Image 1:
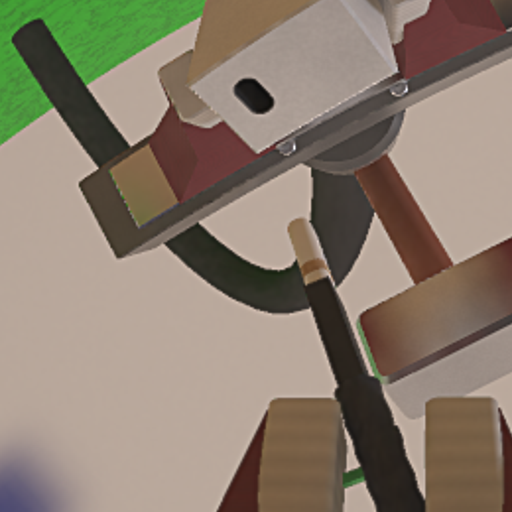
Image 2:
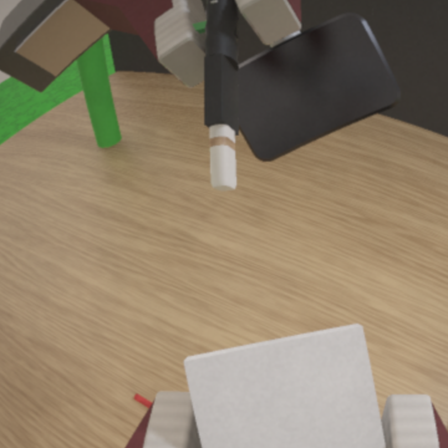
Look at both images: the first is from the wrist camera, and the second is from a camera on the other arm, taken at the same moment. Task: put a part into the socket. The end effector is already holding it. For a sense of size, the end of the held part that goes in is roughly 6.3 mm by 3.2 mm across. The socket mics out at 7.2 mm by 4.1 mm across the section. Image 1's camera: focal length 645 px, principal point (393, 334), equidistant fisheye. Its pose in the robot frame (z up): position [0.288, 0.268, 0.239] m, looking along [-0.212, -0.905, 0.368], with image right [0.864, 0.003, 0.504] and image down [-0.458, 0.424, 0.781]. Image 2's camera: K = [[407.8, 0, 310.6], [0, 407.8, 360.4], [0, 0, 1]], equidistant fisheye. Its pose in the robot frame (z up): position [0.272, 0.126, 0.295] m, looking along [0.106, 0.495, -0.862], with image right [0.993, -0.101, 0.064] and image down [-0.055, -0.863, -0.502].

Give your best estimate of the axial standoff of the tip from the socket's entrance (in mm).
27.4
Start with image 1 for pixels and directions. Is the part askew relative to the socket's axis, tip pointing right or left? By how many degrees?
14° left
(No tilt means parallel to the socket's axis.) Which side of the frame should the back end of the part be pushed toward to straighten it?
Left
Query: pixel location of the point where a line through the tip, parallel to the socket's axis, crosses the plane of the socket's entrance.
(296, 112)
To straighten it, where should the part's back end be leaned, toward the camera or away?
It should be leaned toward the camera.
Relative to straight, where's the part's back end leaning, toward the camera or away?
It's leaning away from the camera.
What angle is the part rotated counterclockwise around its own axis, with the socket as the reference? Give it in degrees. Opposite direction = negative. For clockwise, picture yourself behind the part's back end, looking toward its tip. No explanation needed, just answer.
-19
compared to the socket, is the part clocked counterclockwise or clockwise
clockwise
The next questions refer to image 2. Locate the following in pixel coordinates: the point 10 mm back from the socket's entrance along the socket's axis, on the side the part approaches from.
(220, 296)
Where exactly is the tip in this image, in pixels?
(224, 188)
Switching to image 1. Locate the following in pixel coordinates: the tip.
(301, 229)
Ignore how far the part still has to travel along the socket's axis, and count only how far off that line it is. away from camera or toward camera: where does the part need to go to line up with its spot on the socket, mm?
toward camera, 3.2 mm
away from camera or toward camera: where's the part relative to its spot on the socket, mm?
away from camera, 3.2 mm
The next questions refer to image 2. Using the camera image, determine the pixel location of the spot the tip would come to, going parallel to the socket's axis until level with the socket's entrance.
(252, 344)
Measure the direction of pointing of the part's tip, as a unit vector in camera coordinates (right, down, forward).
[0.04, 0.97, 0.26]
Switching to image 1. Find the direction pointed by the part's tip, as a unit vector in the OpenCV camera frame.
[-0.34, -0.86, 0.38]
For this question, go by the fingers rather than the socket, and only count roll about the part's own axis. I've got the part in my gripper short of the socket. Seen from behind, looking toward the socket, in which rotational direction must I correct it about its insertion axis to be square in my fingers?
Clockwise
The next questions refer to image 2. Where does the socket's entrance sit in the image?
(231, 351)
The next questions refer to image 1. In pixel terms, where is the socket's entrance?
(254, 96)
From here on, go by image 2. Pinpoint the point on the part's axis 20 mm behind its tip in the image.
(221, 83)
